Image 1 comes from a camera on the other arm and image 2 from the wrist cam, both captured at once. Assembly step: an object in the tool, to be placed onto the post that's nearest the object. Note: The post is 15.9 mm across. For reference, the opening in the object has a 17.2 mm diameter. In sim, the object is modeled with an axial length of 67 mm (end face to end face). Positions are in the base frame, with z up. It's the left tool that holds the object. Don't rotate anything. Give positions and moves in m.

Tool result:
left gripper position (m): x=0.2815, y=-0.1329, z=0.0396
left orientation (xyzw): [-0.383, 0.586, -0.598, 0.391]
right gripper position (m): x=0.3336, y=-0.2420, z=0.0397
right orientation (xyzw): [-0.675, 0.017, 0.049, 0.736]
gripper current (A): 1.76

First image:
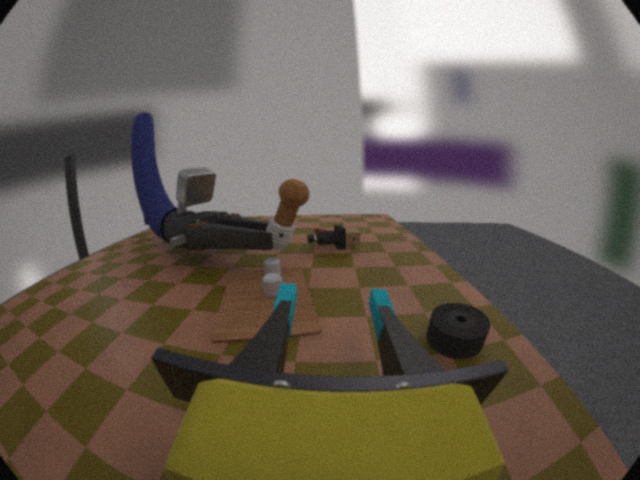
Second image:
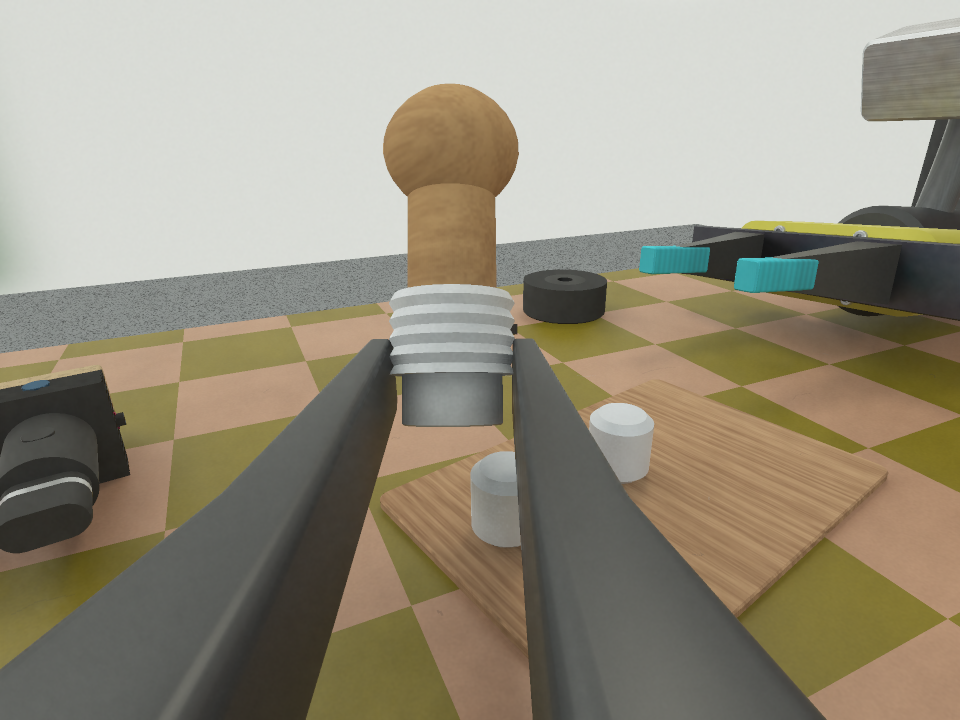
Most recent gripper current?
1.76 A
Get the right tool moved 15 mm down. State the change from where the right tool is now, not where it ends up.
x=0.0000, y=0.0000, z=-0.0150
